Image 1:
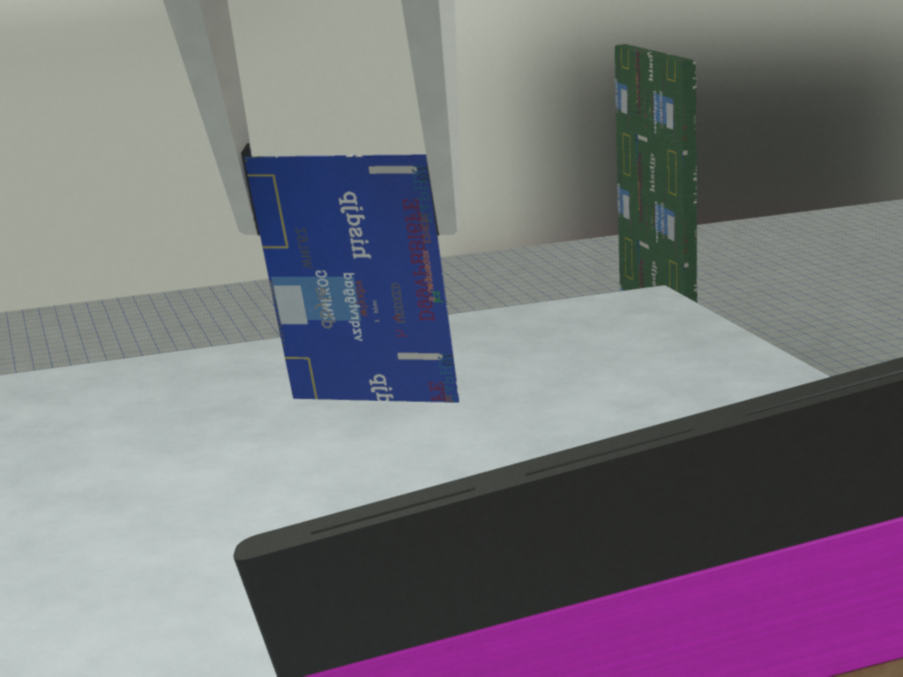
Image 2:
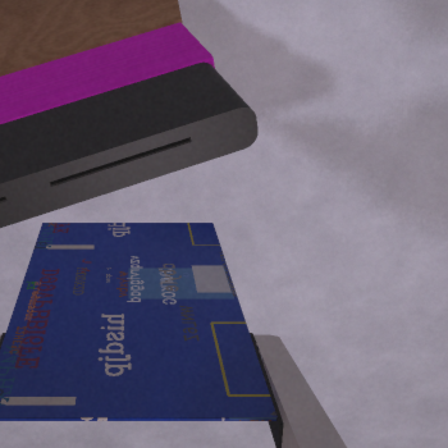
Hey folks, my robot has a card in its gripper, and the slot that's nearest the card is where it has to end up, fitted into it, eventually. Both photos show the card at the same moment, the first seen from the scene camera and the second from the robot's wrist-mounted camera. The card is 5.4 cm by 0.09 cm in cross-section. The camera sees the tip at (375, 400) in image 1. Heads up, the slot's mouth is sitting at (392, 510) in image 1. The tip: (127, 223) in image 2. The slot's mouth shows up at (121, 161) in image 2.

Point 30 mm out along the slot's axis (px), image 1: (365, 427)
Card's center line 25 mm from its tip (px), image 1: (364, 334)
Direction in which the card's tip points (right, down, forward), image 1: [0.11, 0.83, 0.54]
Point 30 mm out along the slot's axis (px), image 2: (141, 208)
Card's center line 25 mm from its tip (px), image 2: (127, 260)
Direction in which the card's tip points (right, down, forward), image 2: [0.00, -0.28, 0.96]
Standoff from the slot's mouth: 38.3 mm
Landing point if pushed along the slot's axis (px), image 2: (104, 161)
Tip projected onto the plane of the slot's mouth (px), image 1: (410, 508)

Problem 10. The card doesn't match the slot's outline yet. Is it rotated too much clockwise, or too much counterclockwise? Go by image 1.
It's rotated too much clockwise.

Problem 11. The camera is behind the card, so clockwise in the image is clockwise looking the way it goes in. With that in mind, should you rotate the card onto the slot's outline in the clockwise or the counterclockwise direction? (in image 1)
Rotate it in the counterclockwise direction.

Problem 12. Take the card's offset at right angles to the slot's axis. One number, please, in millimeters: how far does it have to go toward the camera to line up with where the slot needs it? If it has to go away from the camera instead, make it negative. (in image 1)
-3.3 mm

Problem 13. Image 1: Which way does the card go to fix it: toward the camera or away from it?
Away from the camera, 3.3 mm.

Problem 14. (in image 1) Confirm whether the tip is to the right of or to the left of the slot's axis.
Right

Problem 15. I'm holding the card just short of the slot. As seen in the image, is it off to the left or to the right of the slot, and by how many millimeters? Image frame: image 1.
To the right, 5.7 mm

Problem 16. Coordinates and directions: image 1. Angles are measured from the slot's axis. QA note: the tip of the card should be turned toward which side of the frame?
Right

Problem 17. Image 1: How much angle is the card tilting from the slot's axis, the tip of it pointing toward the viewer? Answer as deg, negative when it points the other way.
-17.6

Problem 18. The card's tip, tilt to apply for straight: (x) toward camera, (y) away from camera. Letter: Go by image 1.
x

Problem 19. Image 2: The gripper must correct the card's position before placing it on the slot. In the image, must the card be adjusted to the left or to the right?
To the right

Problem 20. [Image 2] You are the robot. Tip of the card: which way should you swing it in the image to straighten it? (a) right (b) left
b

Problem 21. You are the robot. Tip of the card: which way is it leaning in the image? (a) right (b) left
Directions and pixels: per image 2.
a
